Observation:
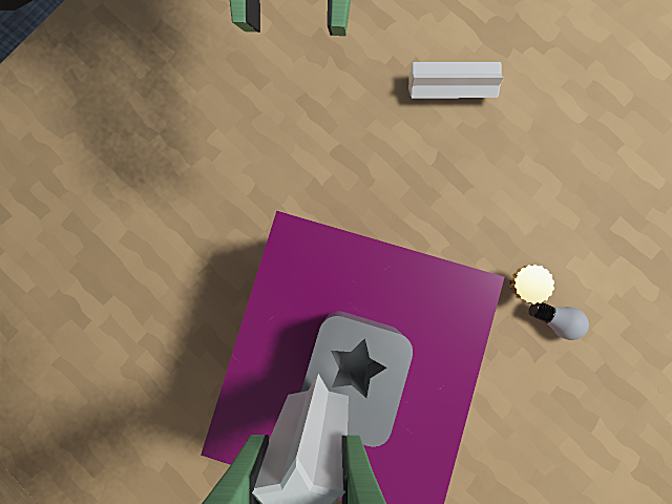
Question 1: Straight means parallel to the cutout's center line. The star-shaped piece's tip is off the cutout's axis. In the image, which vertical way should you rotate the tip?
Down

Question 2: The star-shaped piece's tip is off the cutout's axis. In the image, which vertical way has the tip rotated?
Up

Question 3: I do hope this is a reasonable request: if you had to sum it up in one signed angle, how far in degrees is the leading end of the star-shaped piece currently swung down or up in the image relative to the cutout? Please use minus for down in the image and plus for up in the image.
+6°

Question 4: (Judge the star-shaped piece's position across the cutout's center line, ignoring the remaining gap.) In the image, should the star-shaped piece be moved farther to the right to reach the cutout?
Yes

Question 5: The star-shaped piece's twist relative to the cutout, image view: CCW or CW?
CCW

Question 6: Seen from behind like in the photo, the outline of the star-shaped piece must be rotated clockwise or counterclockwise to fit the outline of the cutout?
clockwise

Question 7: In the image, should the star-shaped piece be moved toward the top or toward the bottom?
Top

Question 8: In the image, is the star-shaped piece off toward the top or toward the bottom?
Bottom
